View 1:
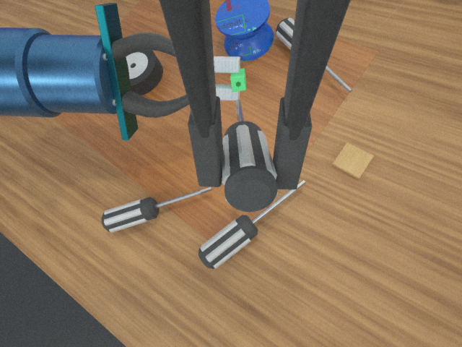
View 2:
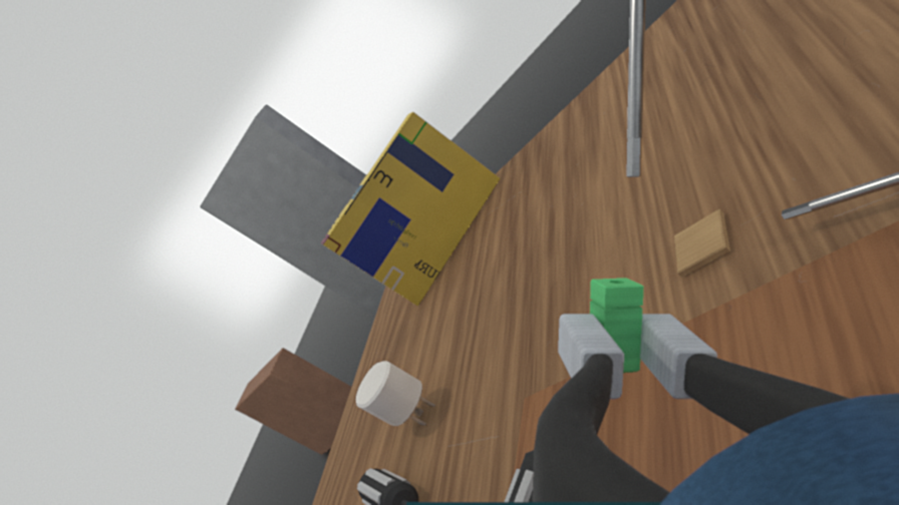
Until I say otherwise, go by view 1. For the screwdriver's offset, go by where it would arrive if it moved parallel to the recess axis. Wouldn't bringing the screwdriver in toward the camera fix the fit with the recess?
Yes

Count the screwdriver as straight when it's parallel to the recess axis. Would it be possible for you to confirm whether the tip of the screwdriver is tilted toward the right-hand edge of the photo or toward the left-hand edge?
It is tilted toward the left-hand edge.
